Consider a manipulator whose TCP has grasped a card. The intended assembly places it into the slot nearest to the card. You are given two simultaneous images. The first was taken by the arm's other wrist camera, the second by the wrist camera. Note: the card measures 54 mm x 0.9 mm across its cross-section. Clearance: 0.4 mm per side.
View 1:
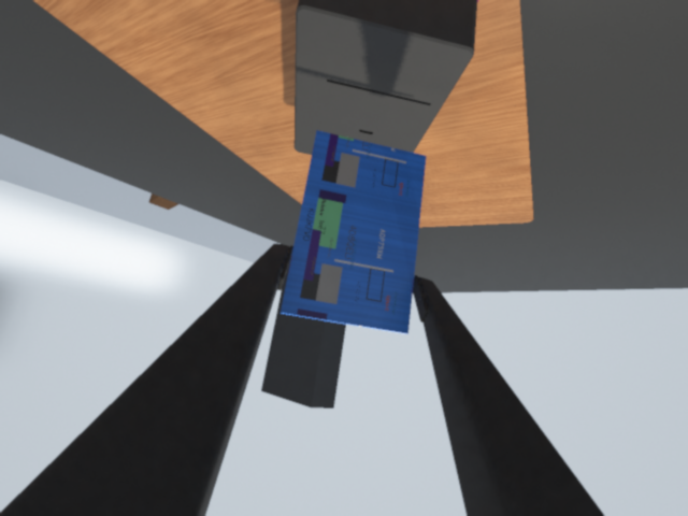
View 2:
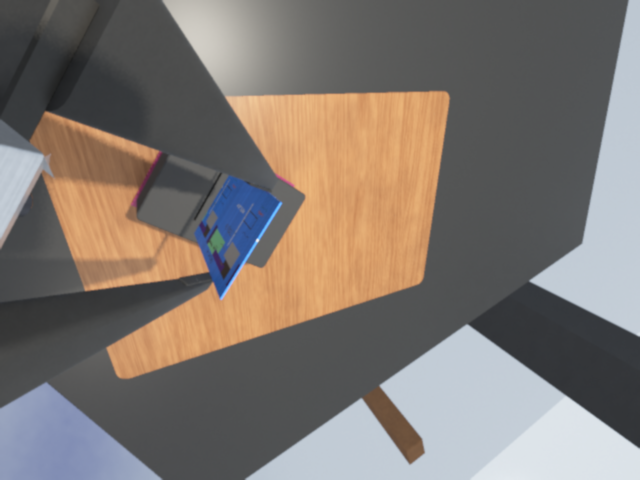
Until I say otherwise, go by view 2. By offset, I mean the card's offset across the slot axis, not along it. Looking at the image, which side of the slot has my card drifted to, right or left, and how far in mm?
Left, 3.4 mm
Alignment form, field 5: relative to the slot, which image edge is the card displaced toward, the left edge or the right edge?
Left edge
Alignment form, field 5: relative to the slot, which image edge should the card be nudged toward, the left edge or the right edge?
Right edge
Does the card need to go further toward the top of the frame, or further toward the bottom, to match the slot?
Further toward the bottom
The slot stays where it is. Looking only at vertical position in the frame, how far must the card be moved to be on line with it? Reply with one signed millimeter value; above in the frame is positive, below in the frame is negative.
-2.0 mm
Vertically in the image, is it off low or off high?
High
